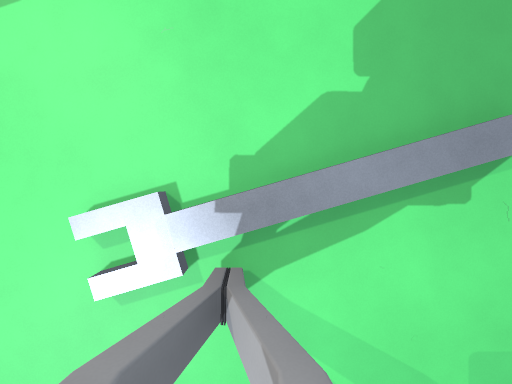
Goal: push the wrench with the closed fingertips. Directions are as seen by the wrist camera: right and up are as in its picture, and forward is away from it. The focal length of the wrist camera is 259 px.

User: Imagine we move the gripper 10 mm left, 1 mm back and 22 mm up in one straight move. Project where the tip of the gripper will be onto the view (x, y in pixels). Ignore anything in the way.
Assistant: (207, 238)

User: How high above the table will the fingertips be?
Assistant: 5 mm

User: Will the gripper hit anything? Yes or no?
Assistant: Yes

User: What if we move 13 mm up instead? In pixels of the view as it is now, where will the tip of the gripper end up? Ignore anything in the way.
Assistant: (228, 257)
